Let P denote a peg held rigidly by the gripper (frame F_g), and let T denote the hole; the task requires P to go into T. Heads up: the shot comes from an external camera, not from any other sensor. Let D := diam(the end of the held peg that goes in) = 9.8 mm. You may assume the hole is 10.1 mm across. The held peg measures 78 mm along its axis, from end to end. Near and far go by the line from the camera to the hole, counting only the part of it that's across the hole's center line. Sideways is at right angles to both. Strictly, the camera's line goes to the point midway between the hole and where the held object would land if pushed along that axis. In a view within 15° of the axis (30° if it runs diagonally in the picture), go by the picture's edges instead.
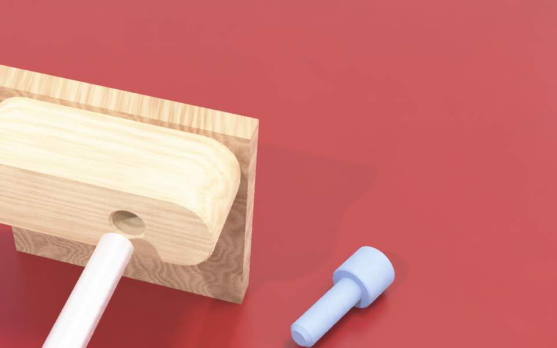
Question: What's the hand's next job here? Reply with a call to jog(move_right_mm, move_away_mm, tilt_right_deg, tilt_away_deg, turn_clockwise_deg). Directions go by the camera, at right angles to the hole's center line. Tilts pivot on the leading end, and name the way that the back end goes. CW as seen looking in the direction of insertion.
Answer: jog(0.0, -0.1, 0, 0, 0)
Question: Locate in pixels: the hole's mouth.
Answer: [127, 224]
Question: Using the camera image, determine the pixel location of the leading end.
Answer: [117, 245]
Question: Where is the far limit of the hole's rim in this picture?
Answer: [122, 234]
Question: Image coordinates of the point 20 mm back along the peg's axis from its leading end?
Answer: [89, 299]
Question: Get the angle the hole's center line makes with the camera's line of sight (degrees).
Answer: 51
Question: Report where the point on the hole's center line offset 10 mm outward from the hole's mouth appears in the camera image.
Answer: [114, 249]
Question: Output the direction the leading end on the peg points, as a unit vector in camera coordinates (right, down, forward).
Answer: [0.24, -0.66, 0.72]
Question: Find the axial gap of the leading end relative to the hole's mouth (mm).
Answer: 8.1
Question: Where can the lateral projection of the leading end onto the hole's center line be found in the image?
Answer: [117, 245]
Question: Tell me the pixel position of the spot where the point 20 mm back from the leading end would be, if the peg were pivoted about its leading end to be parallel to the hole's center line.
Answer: [89, 299]
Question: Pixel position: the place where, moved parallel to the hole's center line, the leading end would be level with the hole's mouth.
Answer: [127, 225]
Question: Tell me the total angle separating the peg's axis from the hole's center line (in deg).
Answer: 0
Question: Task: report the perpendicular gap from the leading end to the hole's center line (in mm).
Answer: 0.1
